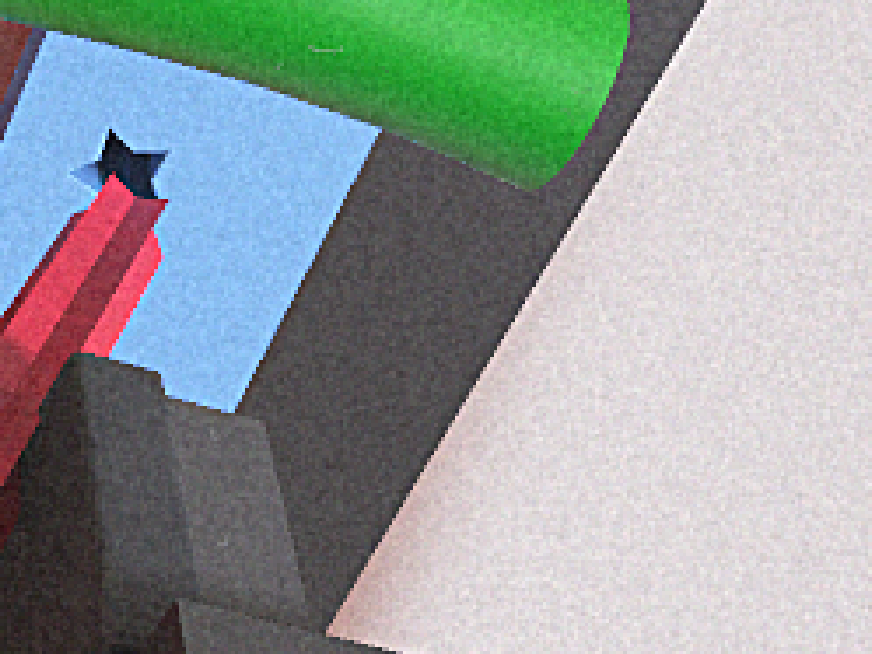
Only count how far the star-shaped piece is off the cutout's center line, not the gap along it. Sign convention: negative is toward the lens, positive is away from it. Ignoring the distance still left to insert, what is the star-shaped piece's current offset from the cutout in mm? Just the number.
-2

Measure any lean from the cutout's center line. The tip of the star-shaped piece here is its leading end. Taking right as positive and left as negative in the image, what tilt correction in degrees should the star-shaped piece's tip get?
-12°

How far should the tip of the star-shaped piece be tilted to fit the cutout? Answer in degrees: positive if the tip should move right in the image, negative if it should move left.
-12°

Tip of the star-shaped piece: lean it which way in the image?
Left

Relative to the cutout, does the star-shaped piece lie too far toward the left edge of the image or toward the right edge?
It lies too far toward the right edge.

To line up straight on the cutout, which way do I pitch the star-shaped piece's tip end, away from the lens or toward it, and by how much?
Away from the lens, 2°
